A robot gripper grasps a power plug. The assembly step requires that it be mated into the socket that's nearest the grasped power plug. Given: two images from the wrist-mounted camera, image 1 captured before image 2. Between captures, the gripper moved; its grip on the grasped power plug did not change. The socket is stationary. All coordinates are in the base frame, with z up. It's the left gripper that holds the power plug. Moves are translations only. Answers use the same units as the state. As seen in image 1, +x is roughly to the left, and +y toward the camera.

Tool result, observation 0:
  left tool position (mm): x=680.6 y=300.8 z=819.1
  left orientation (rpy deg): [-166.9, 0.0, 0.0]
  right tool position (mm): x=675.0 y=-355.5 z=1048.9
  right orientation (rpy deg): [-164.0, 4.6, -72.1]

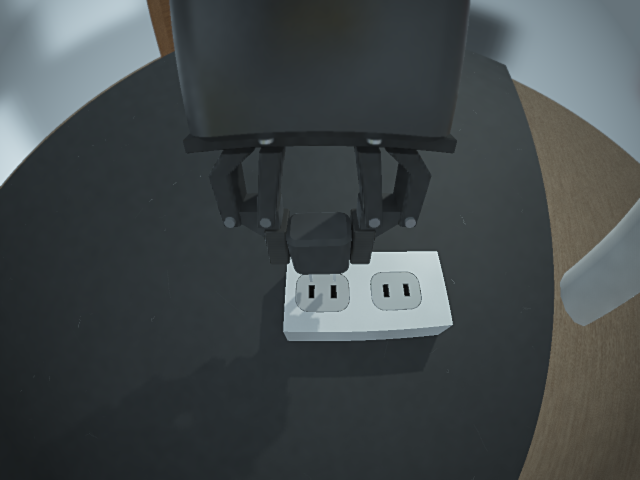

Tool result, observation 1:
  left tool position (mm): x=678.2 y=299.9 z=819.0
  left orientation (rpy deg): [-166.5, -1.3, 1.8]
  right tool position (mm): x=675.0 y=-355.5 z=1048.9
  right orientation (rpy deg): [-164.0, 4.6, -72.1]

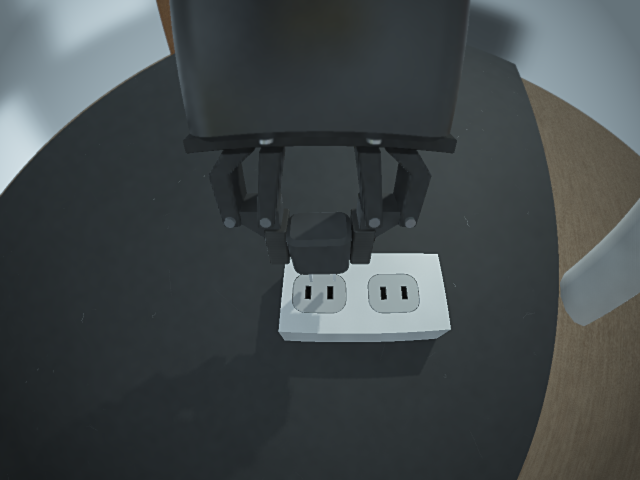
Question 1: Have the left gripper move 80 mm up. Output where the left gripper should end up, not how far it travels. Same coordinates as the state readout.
x=678.2 y=299.9 z=899.0
